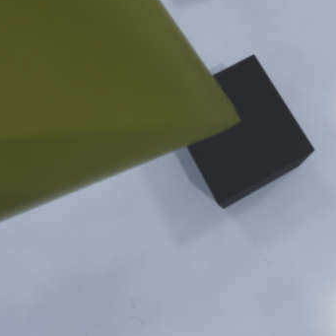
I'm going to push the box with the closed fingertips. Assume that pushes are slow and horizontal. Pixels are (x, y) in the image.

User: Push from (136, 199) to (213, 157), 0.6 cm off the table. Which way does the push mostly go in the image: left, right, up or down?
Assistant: right

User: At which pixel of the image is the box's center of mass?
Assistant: (237, 137)

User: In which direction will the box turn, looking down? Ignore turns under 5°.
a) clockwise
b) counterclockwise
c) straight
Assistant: c
